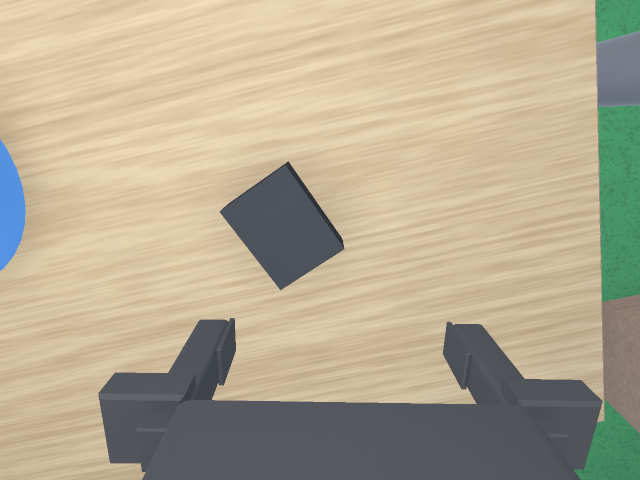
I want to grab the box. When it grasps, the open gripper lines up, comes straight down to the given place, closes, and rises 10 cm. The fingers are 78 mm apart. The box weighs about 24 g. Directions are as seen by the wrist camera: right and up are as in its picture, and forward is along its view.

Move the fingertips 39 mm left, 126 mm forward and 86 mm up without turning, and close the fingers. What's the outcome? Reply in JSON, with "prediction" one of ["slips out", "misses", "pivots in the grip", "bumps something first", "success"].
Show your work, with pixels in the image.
Open fingertips: (218, 166) and (331, 169)
Their height above the table: 9 mm
Way in: clear.
The fingers overlap it by 16 mm from their tips.
They meet a corner or a slope.
That's too steep for friction to hold.
Answer: {"prediction": "slips out"}
